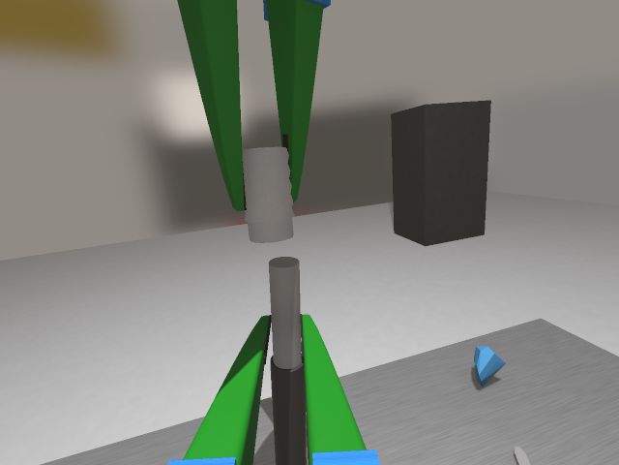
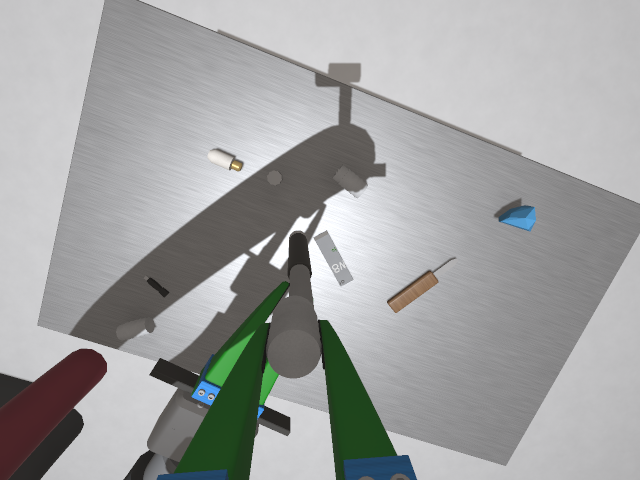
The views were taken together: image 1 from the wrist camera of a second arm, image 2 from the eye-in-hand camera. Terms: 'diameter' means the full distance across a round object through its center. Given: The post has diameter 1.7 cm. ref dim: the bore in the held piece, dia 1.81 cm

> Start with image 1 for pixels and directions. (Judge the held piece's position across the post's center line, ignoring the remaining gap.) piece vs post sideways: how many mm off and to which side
6.2 mm, left

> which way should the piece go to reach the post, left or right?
right

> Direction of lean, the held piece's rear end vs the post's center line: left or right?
Left

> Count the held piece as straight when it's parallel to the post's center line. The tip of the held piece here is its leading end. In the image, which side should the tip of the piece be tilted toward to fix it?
Left

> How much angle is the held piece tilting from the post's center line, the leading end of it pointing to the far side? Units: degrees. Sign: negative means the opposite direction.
-5

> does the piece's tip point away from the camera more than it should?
no

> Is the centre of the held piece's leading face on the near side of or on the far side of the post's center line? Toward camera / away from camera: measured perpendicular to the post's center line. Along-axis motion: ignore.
Far side

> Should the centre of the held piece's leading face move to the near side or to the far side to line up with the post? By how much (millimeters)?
Near side, 2.0 mm

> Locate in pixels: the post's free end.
(284, 261)

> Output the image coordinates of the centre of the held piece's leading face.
(271, 237)

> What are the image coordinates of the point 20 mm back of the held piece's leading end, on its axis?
(267, 201)

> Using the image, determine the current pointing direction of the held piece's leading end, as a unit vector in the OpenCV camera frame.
[0.08, 0.98, 0.19]

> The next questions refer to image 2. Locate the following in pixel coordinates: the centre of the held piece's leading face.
(294, 314)

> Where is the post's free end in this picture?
(301, 309)

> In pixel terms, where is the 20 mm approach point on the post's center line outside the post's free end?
(302, 326)

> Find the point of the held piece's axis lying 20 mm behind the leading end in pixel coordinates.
(294, 328)

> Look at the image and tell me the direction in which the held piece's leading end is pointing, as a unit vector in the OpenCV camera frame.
[-0.07, -0.16, 0.98]

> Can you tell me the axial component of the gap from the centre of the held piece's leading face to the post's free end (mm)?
13.7 mm

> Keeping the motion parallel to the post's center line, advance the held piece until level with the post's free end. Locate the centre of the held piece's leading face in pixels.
(294, 303)

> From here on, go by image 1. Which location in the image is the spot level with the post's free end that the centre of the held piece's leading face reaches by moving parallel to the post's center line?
(272, 261)
